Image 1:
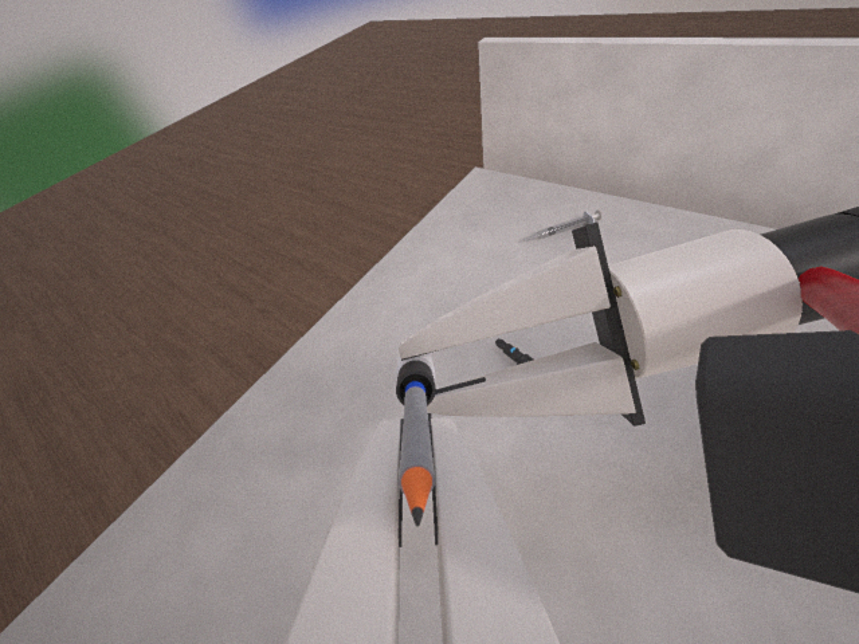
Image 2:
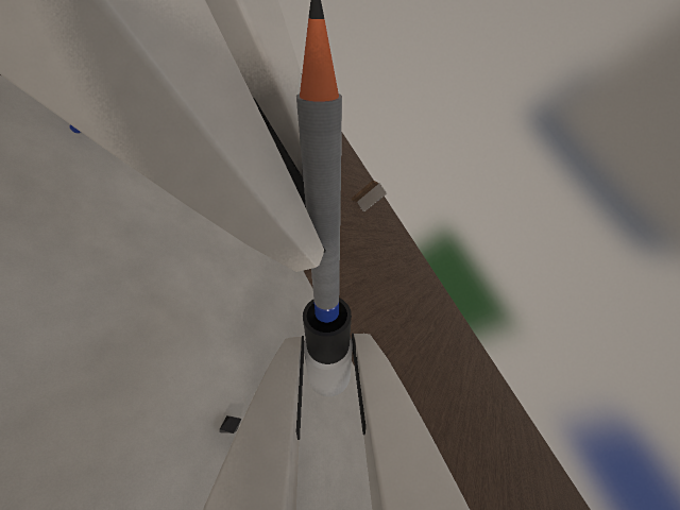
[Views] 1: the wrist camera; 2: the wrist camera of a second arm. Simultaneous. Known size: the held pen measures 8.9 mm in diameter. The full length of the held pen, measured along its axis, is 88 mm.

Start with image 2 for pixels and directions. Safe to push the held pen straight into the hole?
Yes. It's lined up and straight, so push it straight in.

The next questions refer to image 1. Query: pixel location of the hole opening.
(415, 390)

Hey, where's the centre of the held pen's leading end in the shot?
(415, 390)

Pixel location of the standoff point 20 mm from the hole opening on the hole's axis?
(416, 405)

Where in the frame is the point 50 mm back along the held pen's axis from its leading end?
(416, 440)

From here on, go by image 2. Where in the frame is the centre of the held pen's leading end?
(327, 313)

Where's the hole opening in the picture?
(327, 314)

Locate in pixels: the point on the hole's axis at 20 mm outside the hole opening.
(325, 279)

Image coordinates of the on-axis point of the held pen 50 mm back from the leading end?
(322, 197)

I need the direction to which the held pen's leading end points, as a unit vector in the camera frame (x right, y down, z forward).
[-0.01, 0.73, 0.68]

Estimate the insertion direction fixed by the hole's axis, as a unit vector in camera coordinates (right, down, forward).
[-0.01, 0.73, 0.68]

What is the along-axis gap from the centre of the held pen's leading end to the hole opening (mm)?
0.2 mm

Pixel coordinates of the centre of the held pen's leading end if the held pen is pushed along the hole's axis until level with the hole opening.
(327, 313)

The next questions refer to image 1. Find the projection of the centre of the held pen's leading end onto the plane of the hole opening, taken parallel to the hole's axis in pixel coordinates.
(415, 390)
